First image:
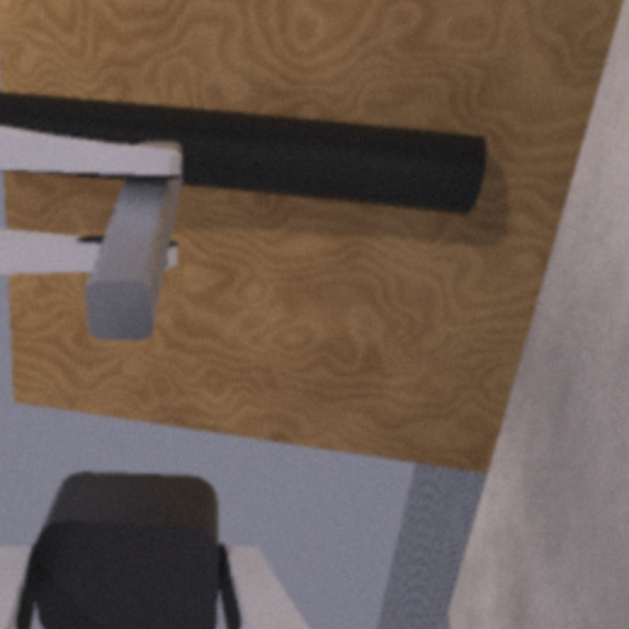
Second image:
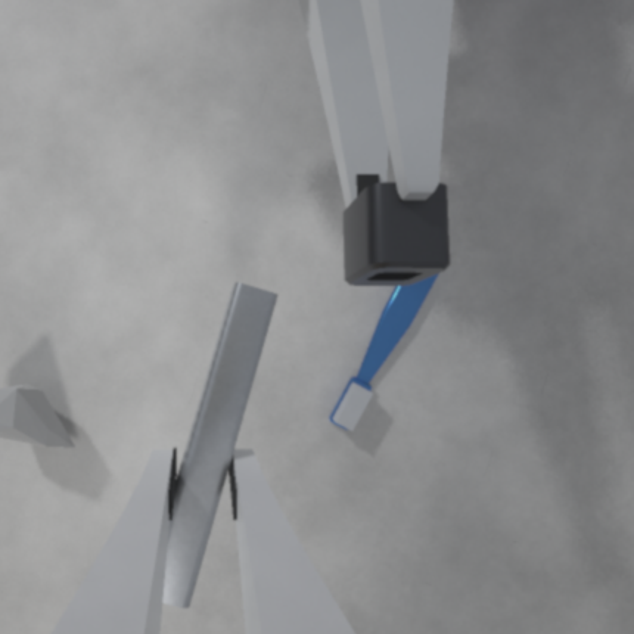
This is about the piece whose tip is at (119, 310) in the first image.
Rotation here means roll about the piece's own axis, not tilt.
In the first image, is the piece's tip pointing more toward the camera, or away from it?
toward
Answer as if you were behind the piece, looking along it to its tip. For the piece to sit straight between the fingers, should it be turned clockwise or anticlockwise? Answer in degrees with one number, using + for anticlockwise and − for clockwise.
2.8
